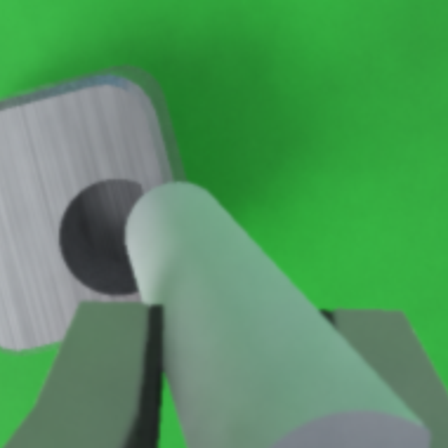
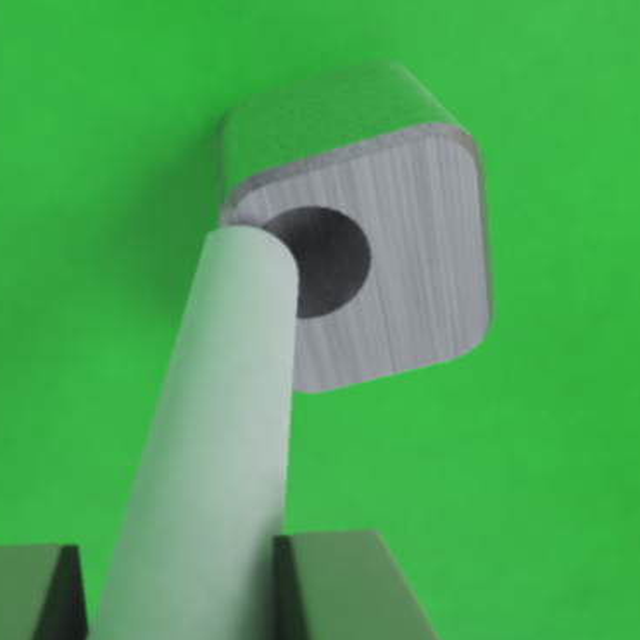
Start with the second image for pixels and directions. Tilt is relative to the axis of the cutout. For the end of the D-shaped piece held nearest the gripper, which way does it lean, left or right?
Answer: left
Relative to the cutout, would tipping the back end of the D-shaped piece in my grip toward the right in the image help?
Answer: Yes
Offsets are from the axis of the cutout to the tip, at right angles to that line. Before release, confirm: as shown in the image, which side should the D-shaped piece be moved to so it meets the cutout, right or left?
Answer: Right
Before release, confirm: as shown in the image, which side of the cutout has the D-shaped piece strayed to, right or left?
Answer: Left
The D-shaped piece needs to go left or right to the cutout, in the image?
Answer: Right
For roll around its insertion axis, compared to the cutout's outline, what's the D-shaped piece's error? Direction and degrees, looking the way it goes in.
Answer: Clockwise 16°
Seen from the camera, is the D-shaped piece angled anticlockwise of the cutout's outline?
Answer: No
